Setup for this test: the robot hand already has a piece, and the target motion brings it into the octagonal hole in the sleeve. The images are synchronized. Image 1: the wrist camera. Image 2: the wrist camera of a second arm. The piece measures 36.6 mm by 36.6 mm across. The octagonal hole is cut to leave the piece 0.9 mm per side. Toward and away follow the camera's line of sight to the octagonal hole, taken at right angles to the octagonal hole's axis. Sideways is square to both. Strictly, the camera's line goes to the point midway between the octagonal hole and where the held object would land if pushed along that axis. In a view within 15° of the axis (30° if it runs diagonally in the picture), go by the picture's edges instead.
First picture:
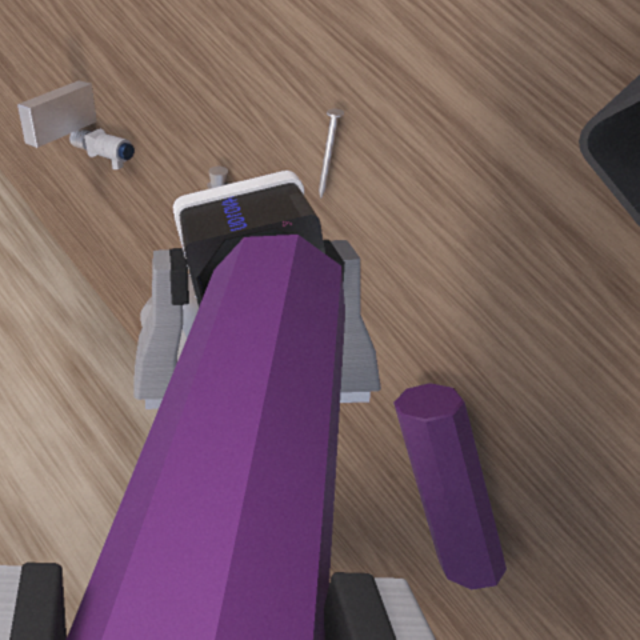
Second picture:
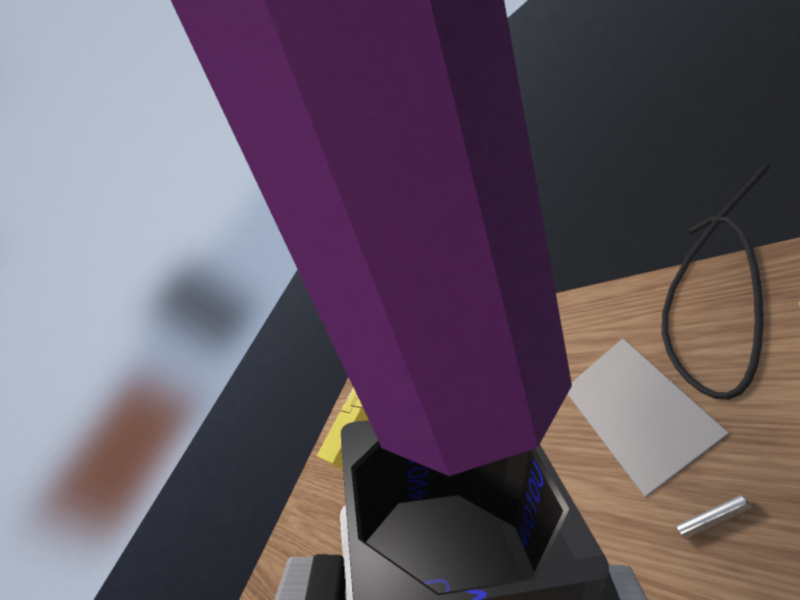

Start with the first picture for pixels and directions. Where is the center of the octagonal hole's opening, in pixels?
(261, 286)
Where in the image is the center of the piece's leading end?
(278, 287)
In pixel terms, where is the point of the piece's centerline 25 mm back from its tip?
(267, 336)
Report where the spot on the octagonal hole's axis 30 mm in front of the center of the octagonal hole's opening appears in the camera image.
(280, 338)
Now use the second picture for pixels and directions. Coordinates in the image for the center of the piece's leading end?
(467, 395)
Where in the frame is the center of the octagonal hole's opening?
(454, 486)
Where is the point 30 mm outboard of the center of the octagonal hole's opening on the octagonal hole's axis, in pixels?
(465, 363)
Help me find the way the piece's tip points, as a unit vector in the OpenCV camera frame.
[0.31, 0.83, 0.47]
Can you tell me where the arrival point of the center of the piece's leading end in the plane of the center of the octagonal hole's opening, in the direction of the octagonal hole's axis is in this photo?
(461, 454)
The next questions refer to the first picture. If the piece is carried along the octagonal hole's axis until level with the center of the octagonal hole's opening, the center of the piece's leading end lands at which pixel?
(268, 262)
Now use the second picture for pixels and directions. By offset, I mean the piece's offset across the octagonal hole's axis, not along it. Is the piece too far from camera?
Yes
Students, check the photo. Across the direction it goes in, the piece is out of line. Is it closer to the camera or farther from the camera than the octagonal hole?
Farther
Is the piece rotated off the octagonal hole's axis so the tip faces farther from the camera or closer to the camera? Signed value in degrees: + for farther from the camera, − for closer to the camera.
5
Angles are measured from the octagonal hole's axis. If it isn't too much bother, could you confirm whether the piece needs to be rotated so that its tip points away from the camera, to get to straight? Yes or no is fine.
No
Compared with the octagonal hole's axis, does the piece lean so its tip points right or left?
Right
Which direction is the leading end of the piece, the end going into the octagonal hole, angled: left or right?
right
